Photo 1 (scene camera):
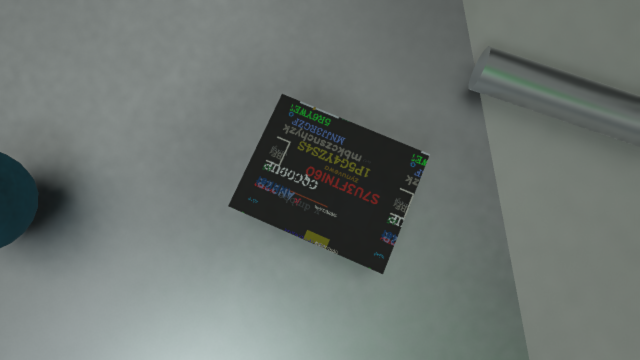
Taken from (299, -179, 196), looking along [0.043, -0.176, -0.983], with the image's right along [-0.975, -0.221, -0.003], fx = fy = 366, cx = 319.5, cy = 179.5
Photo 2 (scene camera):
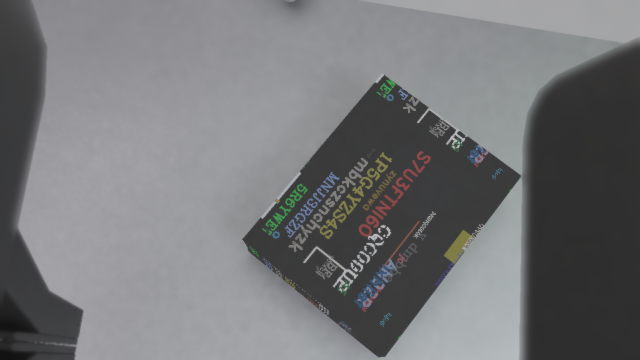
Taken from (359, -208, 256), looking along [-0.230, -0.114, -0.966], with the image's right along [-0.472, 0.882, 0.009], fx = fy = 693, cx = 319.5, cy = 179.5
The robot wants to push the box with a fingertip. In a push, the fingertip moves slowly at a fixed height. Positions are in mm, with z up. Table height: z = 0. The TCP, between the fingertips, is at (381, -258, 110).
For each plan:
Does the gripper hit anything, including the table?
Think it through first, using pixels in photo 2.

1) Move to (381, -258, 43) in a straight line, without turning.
Path of the gripper's tip: (47, 342) to (130, 349)
Height above the table: 110 mm to 43 mm
Nothing is in the way.
Answer: No.
